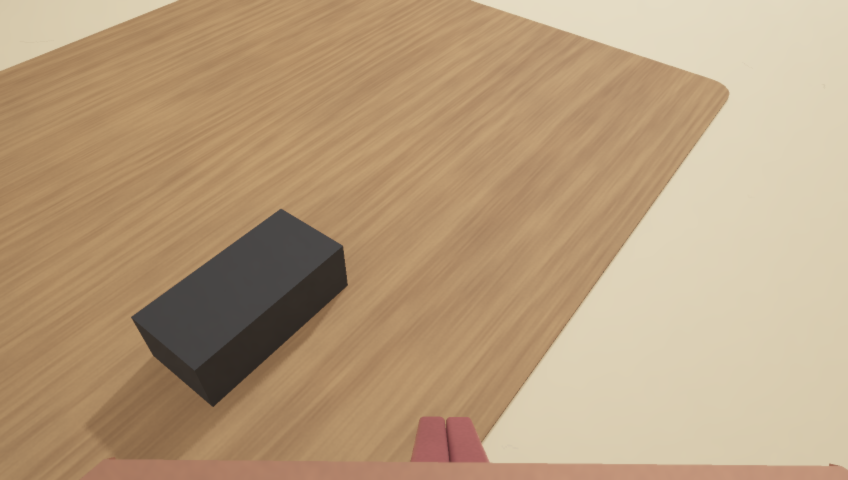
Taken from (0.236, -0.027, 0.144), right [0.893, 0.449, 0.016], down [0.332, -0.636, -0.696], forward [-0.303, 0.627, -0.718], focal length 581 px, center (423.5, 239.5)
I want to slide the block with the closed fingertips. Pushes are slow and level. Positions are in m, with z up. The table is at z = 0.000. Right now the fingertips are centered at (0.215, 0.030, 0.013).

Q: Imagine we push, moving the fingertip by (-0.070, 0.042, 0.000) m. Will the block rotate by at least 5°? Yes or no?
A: Yes
